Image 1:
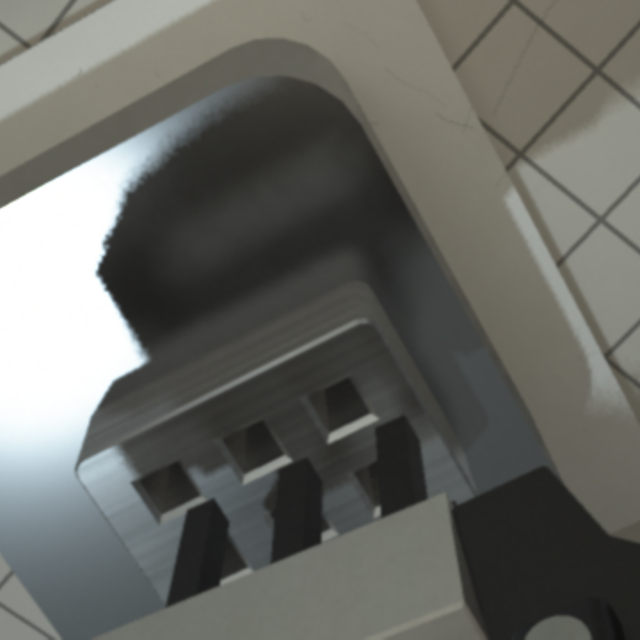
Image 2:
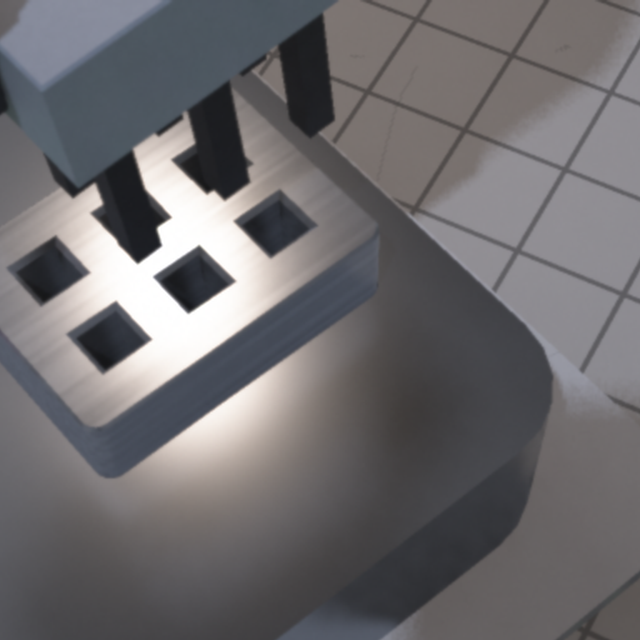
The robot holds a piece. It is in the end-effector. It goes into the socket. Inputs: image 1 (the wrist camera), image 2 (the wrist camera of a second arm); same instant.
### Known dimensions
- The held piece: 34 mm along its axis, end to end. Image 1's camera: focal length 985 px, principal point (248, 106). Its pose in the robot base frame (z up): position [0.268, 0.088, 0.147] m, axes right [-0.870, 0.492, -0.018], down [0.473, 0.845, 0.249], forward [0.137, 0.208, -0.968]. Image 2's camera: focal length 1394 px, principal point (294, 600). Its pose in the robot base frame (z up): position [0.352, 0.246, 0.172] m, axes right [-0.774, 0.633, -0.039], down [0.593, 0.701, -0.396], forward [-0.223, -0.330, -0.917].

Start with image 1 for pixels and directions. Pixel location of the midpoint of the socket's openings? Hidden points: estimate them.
(277, 488)

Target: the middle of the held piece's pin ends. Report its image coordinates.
(326, 517)

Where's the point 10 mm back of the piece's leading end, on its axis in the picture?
(325, 582)

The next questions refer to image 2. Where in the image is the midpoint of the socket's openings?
(162, 246)

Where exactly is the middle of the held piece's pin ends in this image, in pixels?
(194, 150)

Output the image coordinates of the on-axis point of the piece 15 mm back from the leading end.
(168, 50)

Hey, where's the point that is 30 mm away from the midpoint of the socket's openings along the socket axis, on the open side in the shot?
(123, 50)

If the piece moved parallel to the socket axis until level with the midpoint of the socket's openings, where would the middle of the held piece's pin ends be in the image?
(203, 212)

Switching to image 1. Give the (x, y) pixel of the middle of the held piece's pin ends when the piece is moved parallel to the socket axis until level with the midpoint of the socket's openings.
(321, 461)

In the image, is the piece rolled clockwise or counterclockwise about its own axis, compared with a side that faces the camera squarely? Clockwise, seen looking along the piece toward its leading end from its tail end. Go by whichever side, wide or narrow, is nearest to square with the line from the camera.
Counterclockwise

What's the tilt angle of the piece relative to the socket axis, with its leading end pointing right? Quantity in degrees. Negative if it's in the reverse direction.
4

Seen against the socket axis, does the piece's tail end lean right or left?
Left

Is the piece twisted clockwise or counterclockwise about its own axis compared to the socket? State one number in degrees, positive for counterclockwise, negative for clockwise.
0

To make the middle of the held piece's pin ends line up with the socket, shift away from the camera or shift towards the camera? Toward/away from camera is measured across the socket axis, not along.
Away

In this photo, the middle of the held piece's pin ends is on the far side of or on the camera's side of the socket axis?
Camera's side
